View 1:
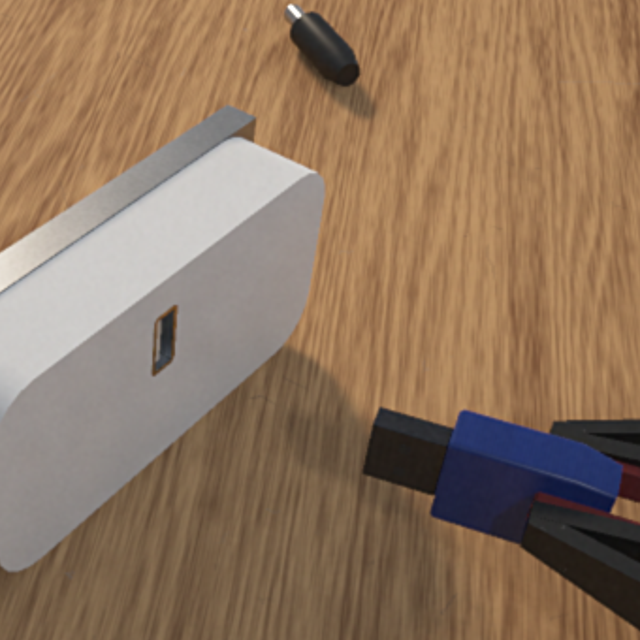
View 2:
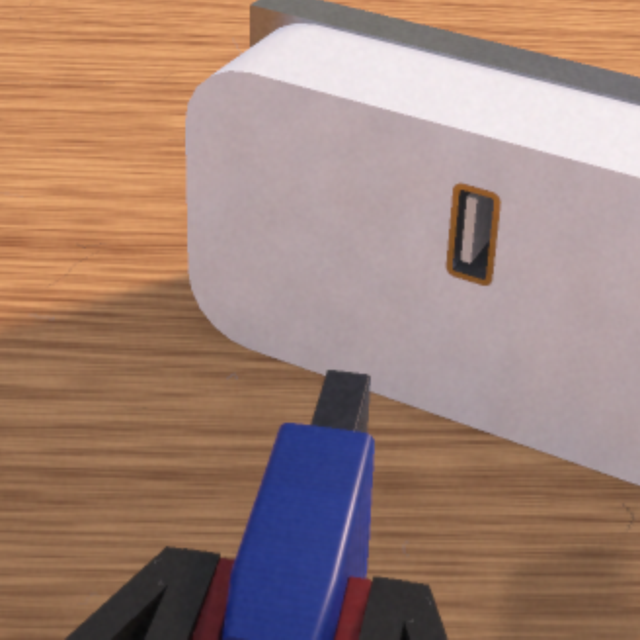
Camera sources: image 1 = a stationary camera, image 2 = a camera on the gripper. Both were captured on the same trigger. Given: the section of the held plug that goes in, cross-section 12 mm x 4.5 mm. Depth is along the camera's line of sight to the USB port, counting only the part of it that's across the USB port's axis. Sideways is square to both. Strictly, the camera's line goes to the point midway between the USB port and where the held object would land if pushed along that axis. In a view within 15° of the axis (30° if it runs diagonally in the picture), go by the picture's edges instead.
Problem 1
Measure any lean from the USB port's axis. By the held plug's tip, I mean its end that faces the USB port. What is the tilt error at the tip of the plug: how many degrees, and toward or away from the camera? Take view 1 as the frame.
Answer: 11° toward the camera
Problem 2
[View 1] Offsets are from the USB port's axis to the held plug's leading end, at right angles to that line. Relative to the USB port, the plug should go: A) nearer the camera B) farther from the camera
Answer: A
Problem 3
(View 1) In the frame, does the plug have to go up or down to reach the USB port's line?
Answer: It has to go down in the frame.
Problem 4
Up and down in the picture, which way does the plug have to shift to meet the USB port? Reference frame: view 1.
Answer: Down
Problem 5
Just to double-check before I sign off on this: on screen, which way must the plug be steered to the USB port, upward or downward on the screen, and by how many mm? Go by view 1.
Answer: Downward, 2.7 mm
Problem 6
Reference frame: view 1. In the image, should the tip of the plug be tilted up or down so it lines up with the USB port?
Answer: up
